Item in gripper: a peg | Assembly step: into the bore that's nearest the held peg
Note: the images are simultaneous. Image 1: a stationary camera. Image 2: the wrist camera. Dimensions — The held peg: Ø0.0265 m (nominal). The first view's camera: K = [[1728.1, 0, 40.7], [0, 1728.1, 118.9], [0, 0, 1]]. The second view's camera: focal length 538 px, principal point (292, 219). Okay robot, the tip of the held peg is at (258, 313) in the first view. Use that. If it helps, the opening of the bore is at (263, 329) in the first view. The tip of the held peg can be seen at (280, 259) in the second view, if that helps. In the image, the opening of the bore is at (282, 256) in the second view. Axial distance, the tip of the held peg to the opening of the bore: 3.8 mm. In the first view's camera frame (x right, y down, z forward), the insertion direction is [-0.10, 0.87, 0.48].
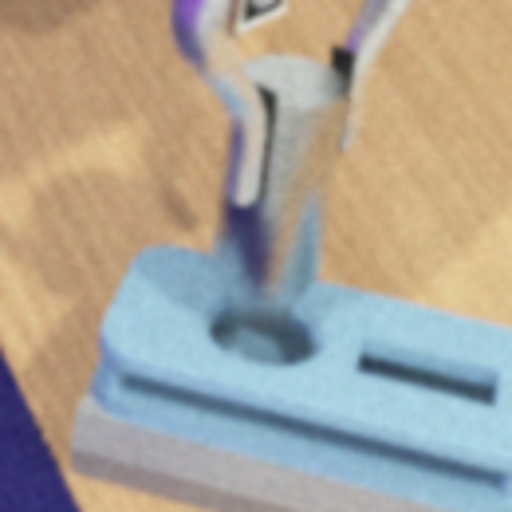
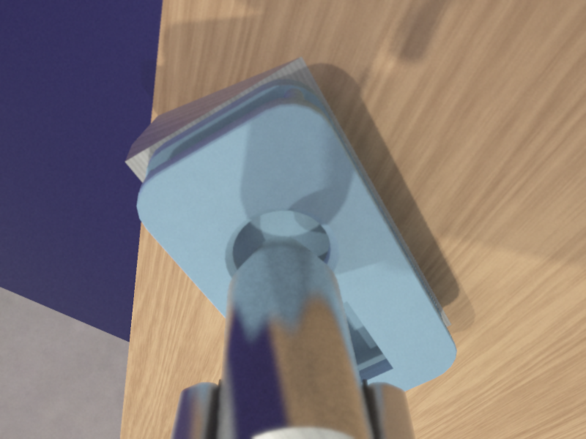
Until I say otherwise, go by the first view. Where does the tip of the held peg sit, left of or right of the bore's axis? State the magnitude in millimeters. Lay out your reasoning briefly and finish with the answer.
Tip at (258, 313), bore at (263, 329)
Gap along the axis ≈ 3.8 mm
Pushed straight in, it lands at (255, 326)
Its miss has a component of 8.1 px left
Scale that way ≈ 4.1 px/mm
Offset = 8.1 / 4.1 = 2.0 mm
Answer: left, 2.0 mm
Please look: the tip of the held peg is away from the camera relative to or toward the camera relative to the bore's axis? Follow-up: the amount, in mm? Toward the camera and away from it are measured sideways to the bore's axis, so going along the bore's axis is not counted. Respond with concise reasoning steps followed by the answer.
The first view: tip at (258, 313), bore at (263, 329)
The second view: tip at (280, 259), bore at (282, 256)
Let g be the gap along the axis, d the offset away from the first view's camera, and s the offset to the right in the first view
s ≈ -2.0 mm
In the first view it looks 3.5 mm out along the axis: 0.83 g + 0.56 d = 3.5
In the second view it looks -0.5 mm across the axis (right is positive): 0.88 d + 0.48 s = -0.5
Solving: g = 3.9 mm, d = 0.5 mm
Answer: away, 0.5 mm
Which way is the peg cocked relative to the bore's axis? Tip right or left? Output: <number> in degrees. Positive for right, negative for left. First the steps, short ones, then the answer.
Tip at (258, 313)
50 mm back along its center line: (283, 134)
If it were straight, that would be at (293, 136)
The difference has a component of 10.3 px left
At about 4.35 px/mm, that's 10.3 / 4.35 = 2.4 mm
Its rear end leans asin(2.4 / 50) = 3° that way, so its tip points right
Answer: 3
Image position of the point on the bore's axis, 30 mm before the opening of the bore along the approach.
(284, 226)
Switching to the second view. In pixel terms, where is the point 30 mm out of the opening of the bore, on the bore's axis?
(291, 335)
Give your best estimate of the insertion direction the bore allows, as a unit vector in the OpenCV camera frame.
[-0.09, -0.53, 0.85]
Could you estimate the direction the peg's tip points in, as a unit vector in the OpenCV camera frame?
[-0.06, -0.49, 0.87]
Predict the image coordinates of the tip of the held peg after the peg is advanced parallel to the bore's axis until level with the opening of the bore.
(280, 251)
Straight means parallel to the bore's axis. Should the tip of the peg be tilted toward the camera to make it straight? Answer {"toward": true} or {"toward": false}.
{"toward": true}
